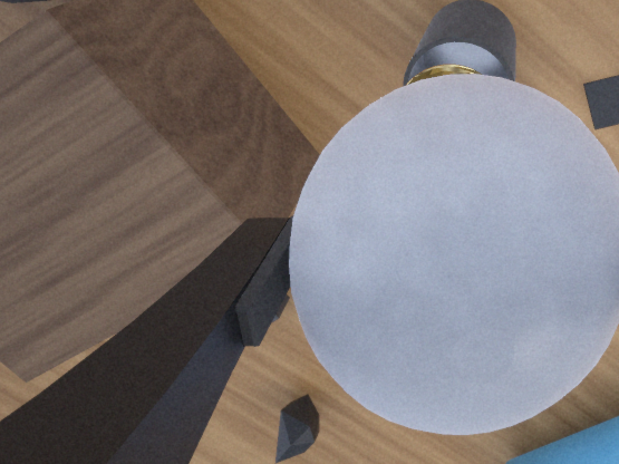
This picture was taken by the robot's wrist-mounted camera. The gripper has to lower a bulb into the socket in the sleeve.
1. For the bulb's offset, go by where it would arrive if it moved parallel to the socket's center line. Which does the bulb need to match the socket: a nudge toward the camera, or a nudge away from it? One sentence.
It needs a nudge away from the camera.
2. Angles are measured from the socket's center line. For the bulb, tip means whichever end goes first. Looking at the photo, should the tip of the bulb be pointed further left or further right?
It should be pointed further right.
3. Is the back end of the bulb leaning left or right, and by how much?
Right, 7°
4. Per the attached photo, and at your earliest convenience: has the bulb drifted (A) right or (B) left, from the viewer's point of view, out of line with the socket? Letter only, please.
B
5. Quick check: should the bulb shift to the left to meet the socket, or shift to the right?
It should shift to the right.
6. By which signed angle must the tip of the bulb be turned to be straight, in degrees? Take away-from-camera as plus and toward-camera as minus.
-9°
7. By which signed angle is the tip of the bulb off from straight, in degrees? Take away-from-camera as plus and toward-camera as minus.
+9°
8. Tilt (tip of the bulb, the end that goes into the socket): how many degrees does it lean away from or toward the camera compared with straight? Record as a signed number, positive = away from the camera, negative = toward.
9°
